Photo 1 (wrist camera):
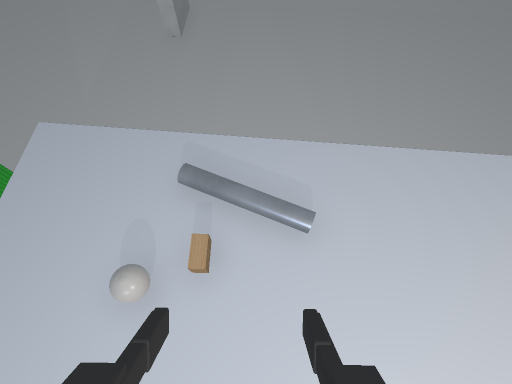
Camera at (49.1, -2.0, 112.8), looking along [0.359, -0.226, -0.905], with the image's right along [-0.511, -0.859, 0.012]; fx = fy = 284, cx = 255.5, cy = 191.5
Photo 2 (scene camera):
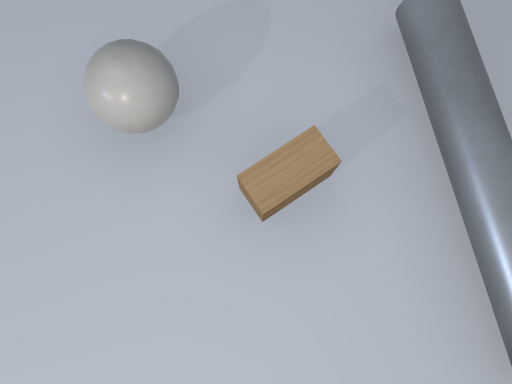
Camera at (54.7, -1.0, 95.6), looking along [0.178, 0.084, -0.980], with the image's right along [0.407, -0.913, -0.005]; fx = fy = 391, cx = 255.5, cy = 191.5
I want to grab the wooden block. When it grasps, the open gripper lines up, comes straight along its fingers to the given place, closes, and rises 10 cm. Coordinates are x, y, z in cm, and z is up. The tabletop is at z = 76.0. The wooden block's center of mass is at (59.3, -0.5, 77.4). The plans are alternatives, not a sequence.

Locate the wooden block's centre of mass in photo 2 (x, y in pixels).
(287, 175)

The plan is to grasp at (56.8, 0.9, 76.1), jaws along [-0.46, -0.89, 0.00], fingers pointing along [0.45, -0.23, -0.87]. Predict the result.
A finger hits the table on the way in.

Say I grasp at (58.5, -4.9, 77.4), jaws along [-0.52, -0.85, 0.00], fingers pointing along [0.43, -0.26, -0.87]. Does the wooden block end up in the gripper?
No.

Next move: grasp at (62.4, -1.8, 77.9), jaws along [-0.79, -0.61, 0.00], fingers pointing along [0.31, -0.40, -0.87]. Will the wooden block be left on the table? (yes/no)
yes
